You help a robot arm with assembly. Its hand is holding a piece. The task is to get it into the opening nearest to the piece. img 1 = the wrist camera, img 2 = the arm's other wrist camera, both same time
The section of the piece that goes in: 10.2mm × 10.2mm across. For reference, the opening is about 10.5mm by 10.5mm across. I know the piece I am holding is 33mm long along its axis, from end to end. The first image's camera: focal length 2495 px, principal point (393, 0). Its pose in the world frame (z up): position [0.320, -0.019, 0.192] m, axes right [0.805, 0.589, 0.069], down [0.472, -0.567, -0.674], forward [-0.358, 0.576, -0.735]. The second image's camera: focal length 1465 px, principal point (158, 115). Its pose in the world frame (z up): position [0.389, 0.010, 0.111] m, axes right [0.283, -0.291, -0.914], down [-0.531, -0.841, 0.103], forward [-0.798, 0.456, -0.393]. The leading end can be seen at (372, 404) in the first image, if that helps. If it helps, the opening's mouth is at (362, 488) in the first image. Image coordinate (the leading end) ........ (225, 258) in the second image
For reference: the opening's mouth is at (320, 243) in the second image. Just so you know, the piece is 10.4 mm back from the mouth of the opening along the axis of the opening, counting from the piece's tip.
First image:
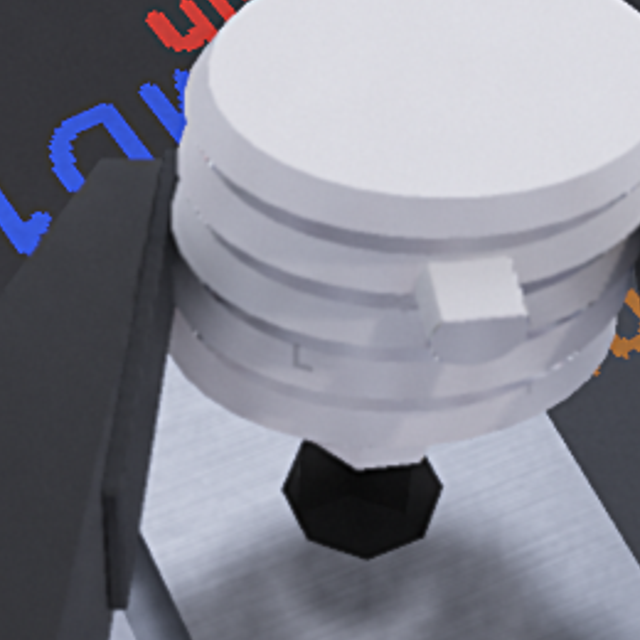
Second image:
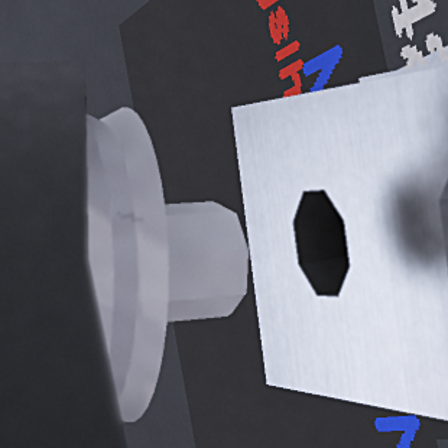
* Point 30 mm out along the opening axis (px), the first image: (391, 225)
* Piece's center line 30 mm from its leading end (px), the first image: (437, 104)
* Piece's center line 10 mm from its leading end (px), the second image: (127, 265)
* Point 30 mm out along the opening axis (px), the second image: (30, 288)
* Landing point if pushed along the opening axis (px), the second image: (320, 243)
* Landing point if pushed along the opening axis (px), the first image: (362, 488)

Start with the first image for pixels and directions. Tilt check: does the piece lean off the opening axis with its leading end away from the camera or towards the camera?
Towards

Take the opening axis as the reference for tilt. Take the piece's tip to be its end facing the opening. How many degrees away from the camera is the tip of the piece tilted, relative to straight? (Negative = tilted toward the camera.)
-2°

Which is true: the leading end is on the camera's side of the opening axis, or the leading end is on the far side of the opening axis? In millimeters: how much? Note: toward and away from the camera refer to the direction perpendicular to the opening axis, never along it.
0.0 mm

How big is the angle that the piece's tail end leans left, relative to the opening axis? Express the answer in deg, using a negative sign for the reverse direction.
-3

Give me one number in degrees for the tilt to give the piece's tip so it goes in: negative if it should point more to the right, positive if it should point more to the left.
-3°
